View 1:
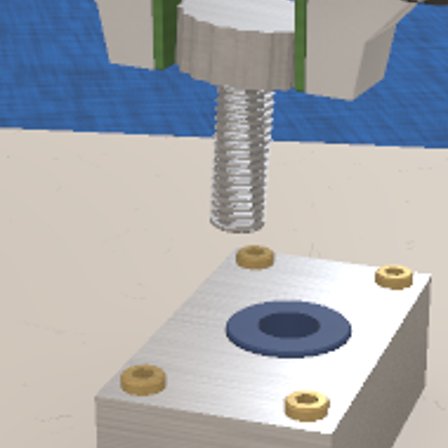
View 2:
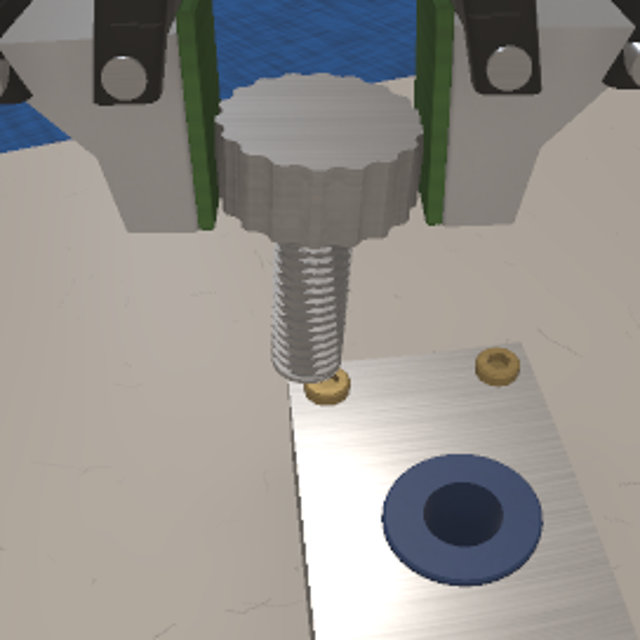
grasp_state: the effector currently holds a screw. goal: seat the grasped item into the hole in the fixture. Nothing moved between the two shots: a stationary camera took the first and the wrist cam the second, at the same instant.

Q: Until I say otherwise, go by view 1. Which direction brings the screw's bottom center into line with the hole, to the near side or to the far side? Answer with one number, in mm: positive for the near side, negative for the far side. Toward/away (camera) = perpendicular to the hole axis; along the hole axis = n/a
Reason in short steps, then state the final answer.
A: View 1: bottom at x=236, y=223, hole at x=289, y=325
View 2: bottom at x=306, y=360, hole at x=463, y=513
Let g be the gap along the axis, d the offset away from view 1's camera, and s the offset to the right in view 1
s ≈ -8.9 mm
In view 1 it looks 17.9 mm out along the axis: 0.91 g + 0.42 d + 0.01 s = 17.9
In view 2 it looks -25.4 mm across the axis (right is positive): -0.65 d + 0.76 s = -25.4
Solving: g = 6.5 mm, d = 28.7 mm
Answer: 28.7

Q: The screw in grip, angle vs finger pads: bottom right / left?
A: left

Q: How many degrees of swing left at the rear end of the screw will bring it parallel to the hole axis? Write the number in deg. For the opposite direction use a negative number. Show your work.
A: Bottom at x=236, y=223
30 mm back along its center line: x=247, y=59
If it were straight, that would be at x=236, y=57
The difference has a component of 11.9 px right
At about 5.97 px/mm, that's 11.9 / 5.97 = 2.0 mm
Its rear end leans asin(2.0 / 30) = 4° that way, so its bottom points left
Answer: 4

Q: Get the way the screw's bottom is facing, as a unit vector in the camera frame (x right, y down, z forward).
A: [-0.13, 0.88, 0.46]

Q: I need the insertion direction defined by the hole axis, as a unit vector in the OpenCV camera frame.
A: [-0.06, 0.89, 0.45]

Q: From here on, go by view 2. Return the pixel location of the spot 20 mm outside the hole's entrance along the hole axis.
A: x=483, y=410

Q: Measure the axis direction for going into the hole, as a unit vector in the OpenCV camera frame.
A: [0.05, 0.87, 0.49]

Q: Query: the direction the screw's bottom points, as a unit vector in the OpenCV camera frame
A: [-0.02, 0.88, 0.48]

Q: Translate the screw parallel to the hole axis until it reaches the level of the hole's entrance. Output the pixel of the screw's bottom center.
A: x=307, y=392

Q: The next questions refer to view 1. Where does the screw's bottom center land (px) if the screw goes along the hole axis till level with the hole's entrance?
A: x=236, y=257
